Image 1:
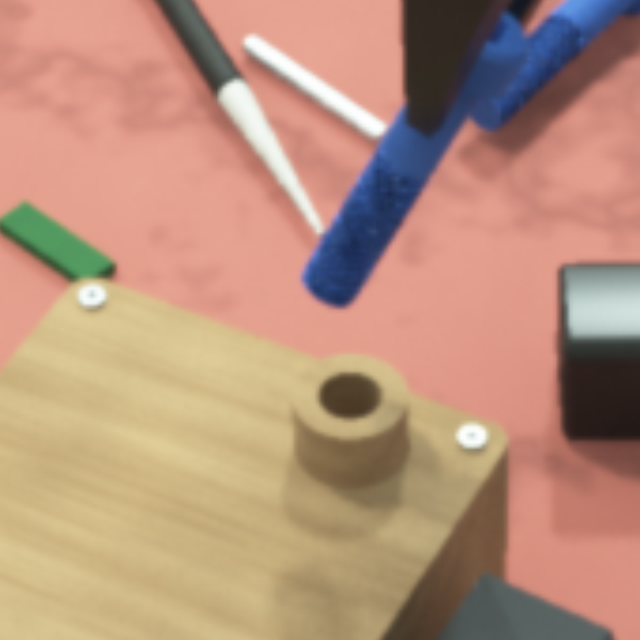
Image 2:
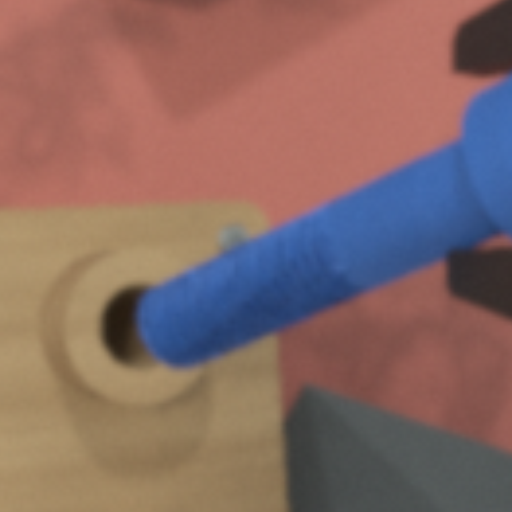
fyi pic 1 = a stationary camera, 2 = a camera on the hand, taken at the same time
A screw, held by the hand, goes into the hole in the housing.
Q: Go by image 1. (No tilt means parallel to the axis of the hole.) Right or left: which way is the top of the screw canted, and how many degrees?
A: Right, 27 degrees
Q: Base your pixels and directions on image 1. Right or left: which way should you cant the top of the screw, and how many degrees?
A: Left, 27 degrees
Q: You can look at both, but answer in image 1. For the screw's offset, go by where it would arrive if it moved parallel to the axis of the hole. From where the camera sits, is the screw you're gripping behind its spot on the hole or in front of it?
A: Behind
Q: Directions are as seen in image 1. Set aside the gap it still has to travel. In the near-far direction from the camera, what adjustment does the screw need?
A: Move it nearer the camera.
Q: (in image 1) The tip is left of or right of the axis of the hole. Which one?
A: Left
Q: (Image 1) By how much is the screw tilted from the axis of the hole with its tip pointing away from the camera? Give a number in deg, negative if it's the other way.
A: -4
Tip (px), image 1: [327, 288]
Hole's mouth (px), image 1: [350, 395]
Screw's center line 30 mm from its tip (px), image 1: [410, 152]
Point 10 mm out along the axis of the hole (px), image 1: [348, 351]
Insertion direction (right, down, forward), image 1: [0.05, 0.83, 0.55]
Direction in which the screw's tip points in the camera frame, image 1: [-0.41, 0.79, 0.45]
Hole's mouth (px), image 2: [141, 326]
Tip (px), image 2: [172, 328]
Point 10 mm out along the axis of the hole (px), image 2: [169, 327]
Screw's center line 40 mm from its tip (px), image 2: [446, 202]
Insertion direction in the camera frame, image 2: [-0.44, 0.00, 0.90]
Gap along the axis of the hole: 21.9 mm
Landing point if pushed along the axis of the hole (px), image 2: [110, 325]
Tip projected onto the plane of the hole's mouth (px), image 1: [330, 386]
